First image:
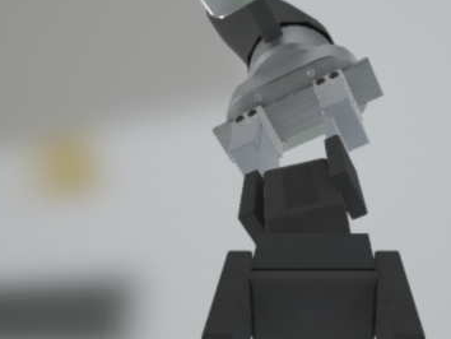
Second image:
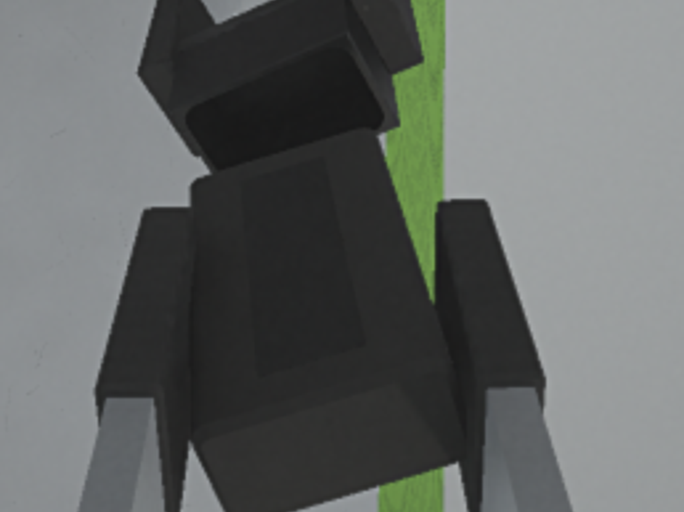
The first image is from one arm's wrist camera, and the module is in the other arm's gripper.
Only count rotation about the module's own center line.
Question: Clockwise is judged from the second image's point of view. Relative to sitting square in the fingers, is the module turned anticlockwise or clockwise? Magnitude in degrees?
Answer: 14° anticlockwise
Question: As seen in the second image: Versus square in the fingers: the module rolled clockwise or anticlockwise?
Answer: anticlockwise
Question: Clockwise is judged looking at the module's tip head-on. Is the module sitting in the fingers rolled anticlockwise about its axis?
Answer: no
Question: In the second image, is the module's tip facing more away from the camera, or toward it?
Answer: away
